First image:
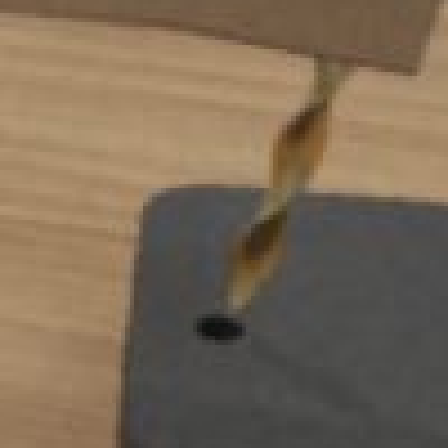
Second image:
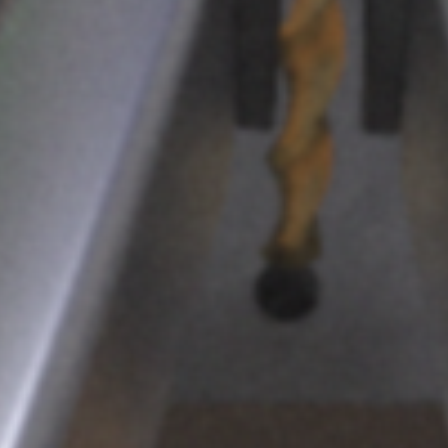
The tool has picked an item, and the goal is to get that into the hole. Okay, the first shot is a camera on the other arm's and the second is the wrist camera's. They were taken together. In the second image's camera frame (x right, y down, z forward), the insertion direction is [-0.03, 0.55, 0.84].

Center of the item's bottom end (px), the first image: [238, 297]
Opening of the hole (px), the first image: [219, 328]
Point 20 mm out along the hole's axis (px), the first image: [245, 149]
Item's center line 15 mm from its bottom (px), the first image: [289, 170]
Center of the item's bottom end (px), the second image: [290, 253]
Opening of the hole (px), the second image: [287, 290]
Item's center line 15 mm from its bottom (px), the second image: [300, 132]
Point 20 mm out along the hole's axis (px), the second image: [288, 182]
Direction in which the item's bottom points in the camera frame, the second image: [-0.07, 0.70, 0.71]
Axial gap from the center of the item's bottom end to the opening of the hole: 4 mm
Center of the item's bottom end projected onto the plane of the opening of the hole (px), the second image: [289, 272]
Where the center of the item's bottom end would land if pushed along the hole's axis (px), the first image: [233, 330]

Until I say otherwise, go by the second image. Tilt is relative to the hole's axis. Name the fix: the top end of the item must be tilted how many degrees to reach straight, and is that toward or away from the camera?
12 degrees toward the camera

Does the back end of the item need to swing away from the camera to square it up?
No

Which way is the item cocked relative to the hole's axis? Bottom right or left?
Left

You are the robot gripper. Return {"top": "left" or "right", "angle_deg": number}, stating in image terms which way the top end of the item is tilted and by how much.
{"top": "right", "angle_deg": 2}

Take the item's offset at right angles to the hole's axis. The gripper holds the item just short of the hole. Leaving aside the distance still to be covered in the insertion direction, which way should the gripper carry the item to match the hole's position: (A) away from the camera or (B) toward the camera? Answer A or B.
B

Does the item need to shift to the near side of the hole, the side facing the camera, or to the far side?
near
